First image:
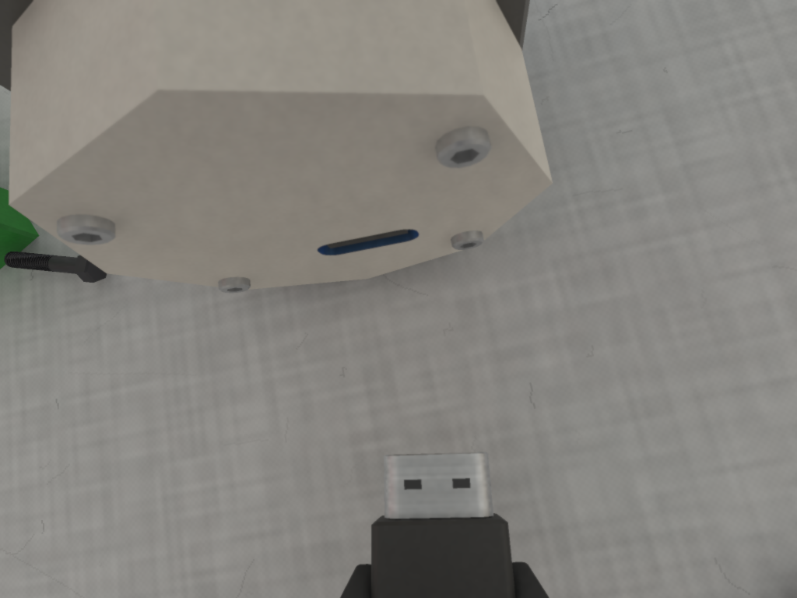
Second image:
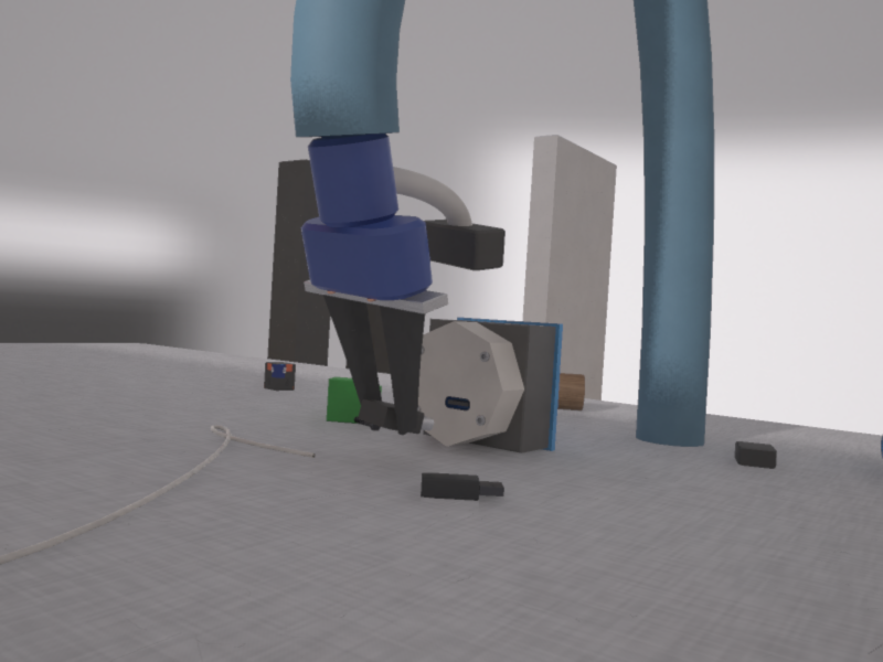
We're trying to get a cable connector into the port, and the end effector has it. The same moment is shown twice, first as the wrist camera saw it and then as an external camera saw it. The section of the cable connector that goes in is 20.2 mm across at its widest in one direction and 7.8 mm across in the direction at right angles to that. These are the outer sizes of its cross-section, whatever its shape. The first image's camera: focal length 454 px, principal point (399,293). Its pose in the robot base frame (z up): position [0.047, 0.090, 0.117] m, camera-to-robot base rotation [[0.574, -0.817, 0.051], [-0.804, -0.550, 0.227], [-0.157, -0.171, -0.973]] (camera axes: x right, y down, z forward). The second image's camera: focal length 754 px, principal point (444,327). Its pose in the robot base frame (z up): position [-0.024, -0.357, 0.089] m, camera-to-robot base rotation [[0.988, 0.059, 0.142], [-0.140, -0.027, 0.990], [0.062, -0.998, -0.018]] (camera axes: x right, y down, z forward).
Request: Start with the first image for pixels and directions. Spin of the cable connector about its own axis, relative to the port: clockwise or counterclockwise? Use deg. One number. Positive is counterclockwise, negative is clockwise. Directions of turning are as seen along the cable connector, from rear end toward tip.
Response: -5.7

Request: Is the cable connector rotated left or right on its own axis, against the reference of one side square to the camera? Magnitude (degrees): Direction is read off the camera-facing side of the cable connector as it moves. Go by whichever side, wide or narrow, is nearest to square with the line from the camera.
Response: 0.0°

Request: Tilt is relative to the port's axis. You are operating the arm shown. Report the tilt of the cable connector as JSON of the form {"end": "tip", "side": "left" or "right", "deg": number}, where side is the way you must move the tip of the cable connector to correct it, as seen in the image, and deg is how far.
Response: {"end": "tip", "side": "left", "deg": 6.9}

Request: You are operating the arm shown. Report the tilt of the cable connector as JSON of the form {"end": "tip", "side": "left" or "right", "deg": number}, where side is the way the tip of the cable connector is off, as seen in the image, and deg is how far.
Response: {"end": "tip", "side": "right", "deg": 6.9}

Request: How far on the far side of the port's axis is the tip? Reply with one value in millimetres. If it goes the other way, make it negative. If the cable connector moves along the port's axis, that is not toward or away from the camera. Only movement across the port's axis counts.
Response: 6.8

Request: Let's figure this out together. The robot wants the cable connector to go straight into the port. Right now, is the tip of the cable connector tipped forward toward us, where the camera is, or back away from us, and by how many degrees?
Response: Back away from us, 9.7 degrees.

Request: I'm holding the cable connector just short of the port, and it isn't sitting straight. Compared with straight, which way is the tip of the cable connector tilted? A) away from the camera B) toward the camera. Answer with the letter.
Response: A
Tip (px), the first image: (435,453)
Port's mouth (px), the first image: (368,242)
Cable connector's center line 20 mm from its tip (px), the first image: (441,571)
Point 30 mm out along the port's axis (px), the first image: (389,395)
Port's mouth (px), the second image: (457,403)
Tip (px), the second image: (422,421)
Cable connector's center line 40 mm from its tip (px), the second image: (373,412)
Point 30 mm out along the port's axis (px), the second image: (428,406)
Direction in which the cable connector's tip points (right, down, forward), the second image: [0.66, 0.21, 0.72]
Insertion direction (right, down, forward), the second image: [0.61, 0.02, 0.79]
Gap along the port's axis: 42.4 mm
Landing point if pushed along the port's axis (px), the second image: (464,416)
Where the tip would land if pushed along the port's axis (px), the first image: (402,247)
